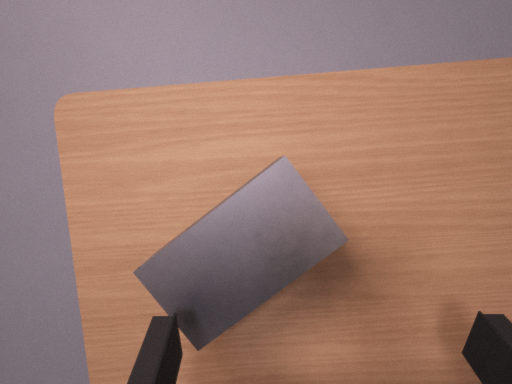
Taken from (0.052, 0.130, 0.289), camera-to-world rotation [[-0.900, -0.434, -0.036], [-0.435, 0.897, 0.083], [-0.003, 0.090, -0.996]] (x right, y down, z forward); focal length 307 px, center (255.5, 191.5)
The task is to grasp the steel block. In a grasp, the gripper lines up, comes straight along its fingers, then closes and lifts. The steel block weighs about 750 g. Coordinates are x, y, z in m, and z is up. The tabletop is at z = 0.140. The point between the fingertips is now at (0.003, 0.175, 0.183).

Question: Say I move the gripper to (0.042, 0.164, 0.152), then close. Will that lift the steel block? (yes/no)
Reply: yes

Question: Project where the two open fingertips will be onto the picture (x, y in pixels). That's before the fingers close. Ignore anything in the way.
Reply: (128, 241) and (359, 239)

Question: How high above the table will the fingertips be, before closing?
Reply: 0.012 m
